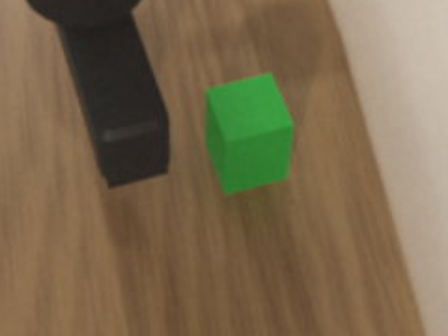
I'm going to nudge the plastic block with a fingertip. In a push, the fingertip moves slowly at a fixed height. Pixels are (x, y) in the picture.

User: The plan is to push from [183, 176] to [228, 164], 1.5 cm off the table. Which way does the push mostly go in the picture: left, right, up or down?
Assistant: right

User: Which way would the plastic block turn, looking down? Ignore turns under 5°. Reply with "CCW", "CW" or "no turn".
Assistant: CCW
